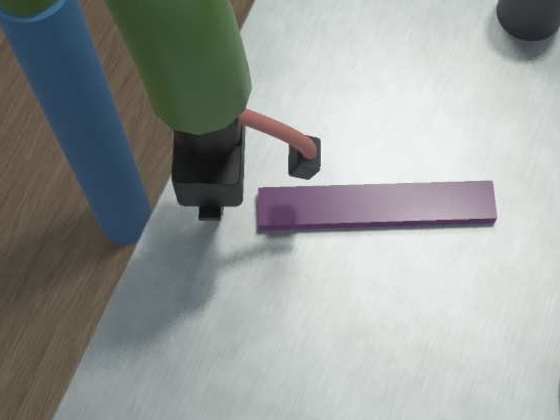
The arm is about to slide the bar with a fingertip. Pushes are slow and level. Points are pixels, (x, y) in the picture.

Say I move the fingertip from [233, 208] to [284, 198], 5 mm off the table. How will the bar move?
It slides along with almost no turn.
